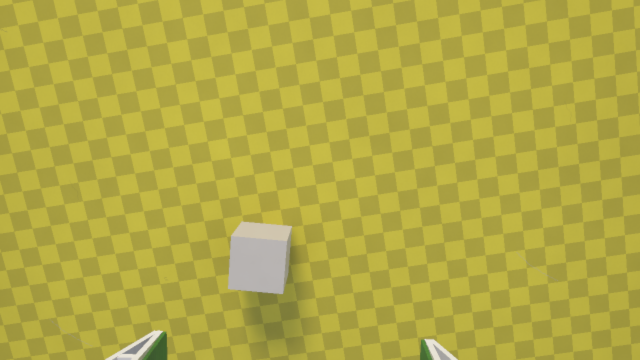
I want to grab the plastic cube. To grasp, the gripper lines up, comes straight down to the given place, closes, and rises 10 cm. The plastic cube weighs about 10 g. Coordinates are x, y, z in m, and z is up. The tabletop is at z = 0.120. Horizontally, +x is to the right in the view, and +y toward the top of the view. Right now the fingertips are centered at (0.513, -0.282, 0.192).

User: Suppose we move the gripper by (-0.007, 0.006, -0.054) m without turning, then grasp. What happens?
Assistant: It's held firmly, and lifts cleanly.

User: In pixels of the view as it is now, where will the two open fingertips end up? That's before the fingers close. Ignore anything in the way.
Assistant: (195, 268) and (379, 273)
